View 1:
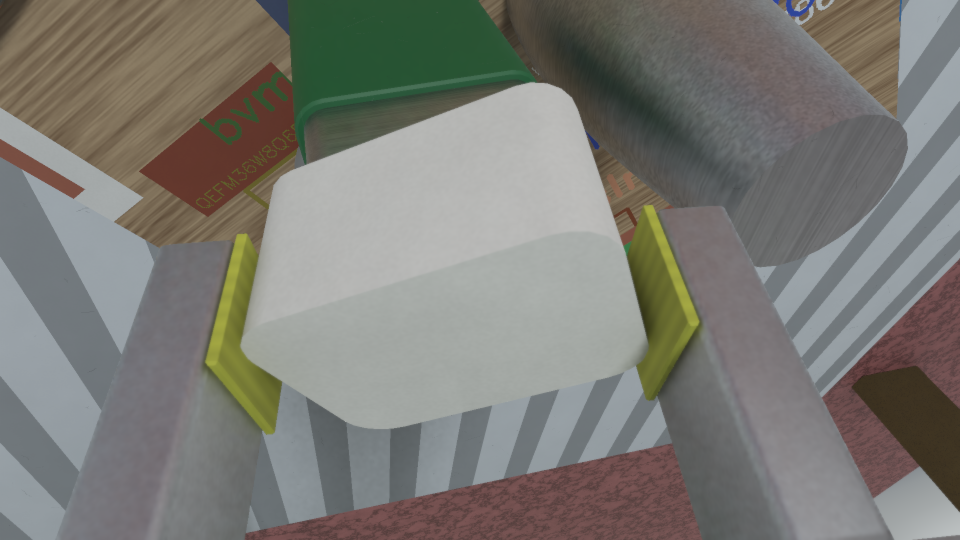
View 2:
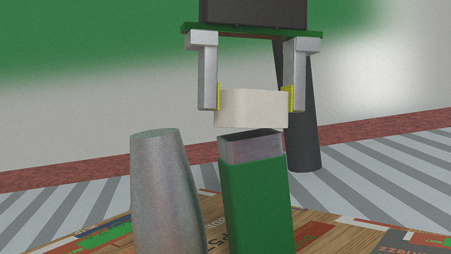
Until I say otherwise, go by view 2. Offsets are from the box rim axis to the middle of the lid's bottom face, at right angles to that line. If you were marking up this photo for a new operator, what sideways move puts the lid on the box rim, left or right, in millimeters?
Left, 3 mm

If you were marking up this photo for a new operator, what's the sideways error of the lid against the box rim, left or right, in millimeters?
Right, 3 mm

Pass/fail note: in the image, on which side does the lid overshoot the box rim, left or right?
Right

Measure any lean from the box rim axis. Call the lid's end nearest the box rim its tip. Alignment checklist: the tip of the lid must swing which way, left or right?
right

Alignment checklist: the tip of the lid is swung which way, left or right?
left

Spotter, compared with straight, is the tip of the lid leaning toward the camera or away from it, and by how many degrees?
Toward the camera, 9°

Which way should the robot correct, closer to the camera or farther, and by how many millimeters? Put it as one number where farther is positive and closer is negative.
+7 mm

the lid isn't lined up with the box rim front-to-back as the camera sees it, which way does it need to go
back, away from the camera
